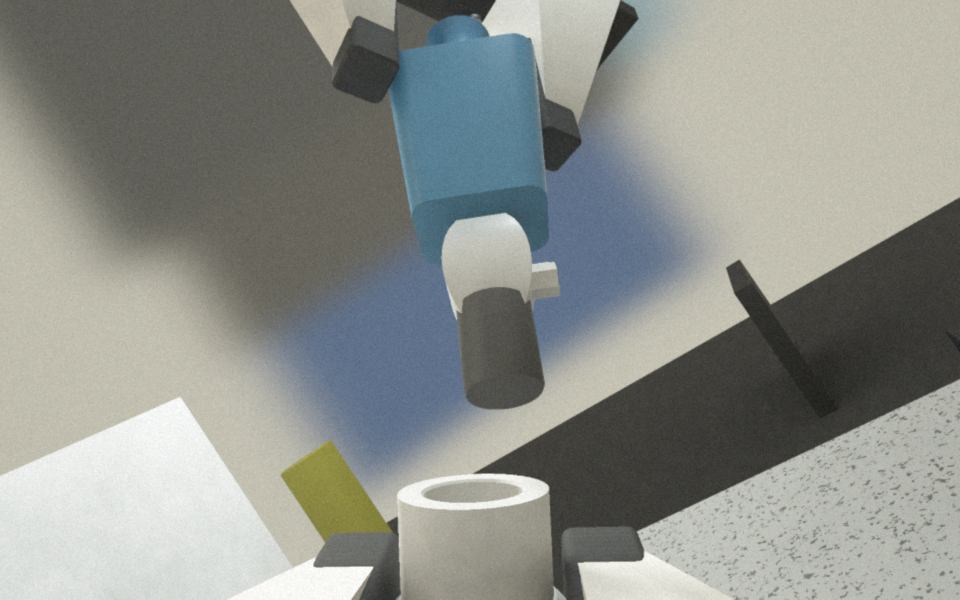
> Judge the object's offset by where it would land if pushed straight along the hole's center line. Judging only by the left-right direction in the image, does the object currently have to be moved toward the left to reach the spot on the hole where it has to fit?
Yes
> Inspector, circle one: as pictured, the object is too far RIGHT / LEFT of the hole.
Right
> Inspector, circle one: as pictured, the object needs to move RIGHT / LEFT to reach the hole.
Left
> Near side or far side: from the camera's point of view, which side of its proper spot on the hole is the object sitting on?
Far side
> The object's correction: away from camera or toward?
Toward the camera.
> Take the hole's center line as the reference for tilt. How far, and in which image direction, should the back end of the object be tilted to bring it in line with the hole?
4° to the right
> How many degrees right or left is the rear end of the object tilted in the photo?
4° left.
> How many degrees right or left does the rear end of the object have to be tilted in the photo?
4° right.
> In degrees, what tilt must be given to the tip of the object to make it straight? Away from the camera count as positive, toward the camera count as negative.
+31°
